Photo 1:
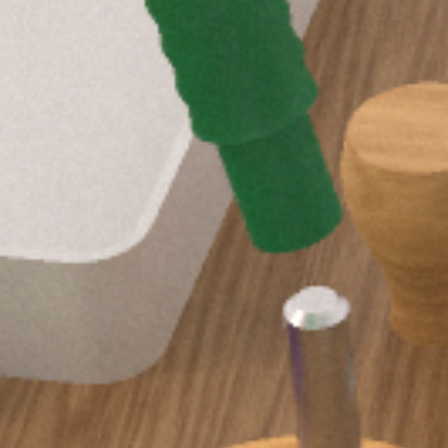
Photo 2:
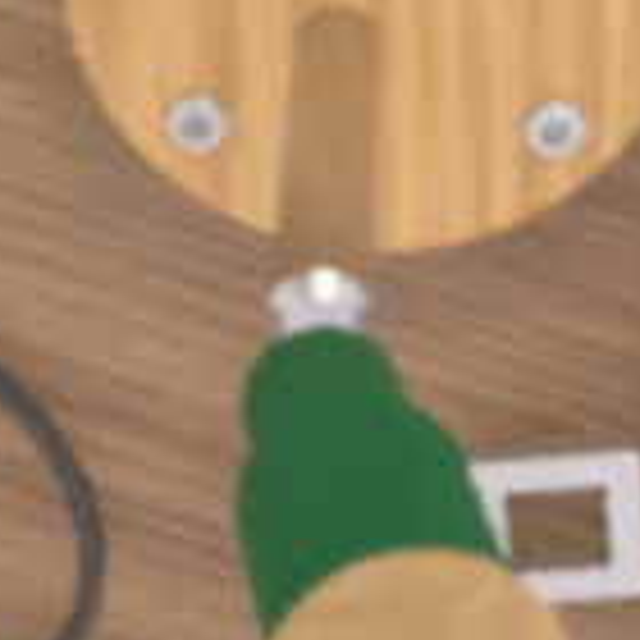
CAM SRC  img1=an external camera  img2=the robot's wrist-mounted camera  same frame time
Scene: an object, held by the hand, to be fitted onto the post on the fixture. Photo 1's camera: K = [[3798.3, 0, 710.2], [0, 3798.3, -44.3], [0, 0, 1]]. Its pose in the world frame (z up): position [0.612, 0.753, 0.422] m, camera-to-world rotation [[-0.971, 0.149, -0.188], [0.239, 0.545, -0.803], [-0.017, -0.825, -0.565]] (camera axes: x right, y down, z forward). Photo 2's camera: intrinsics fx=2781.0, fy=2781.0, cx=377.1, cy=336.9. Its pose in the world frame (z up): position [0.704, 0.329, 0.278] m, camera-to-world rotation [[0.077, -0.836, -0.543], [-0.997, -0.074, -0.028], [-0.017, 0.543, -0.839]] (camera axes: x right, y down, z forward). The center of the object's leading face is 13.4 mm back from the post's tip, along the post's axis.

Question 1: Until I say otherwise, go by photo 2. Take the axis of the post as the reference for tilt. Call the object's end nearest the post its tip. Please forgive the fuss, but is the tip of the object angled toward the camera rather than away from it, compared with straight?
No
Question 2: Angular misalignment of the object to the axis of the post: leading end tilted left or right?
Left
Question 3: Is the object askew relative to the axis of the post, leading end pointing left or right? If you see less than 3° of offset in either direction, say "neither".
Left
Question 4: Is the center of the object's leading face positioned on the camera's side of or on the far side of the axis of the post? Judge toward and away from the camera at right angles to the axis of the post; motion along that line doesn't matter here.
Camera's side
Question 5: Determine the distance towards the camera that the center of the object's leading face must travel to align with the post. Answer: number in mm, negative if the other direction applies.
-1.5
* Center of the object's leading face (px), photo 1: [297, 226]
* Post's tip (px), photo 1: [315, 300]
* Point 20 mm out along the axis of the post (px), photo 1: [305, 190]
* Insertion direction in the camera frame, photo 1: [0.02, 0.82, 0.56]
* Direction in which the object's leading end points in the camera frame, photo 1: [0.24, 0.85, 0.47]
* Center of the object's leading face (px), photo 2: [320, 399]
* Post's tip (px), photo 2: [319, 327]
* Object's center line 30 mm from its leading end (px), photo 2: [371, 558]
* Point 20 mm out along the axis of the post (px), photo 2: [311, 459]
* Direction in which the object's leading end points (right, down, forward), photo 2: [-0.14, -0.37, 0.92]
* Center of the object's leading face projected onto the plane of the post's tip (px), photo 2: [326, 313]
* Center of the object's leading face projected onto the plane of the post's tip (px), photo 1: [304, 299]
